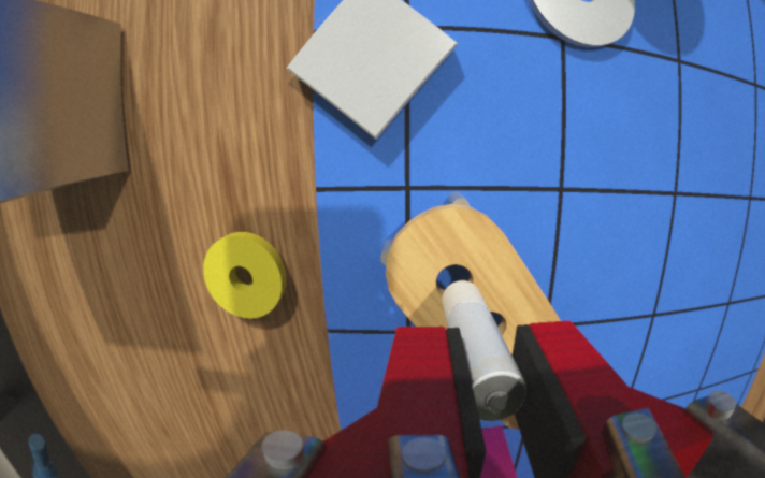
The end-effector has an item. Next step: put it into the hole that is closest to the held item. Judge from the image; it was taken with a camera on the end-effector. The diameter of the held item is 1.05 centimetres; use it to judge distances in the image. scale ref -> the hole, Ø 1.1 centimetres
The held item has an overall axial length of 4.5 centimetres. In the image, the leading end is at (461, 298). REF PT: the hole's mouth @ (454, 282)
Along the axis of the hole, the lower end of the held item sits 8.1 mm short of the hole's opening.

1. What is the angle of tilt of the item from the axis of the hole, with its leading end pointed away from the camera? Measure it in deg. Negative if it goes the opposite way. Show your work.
If it were straight, the item would be seen about 26° from end-on
It's seen about 24° from end-on
Its rear end leans 26 - 24 = 2° nearer to the camera, so its leading end points further from the camera
Answer: 2
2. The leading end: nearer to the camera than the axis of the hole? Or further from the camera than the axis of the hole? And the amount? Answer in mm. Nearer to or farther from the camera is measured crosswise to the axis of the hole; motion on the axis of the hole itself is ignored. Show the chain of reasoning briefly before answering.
Leading end at (461, 298), hole at (454, 282)
Gap along the axis ≈ 8.1 mm
Pushed straight in, it lands at (457, 286)
Its miss has a component of 5.3 px further from the camera
Scale that way ≈ 3.16 px/mm
Offset = 5.3 / 3.16 = 1.7 mm
Answer: further, 1.7 mm
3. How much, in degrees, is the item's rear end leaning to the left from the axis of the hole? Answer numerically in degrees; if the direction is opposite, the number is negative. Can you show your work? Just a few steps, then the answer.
Leading end at (461, 298)
30 mm back along its center line: (481, 356)
If it were straight, that would be at (480, 362)
The difference has a component of 2.8 px to the right
At about 5.12 px/mm, that's 2.8 / 5.12 = 0.5 mm
Its rear end leans asin(0.5 / 30) = 1° that way, so its leading end points to the left
Answer: -1
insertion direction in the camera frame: [0.00, -0.25, 0.97]
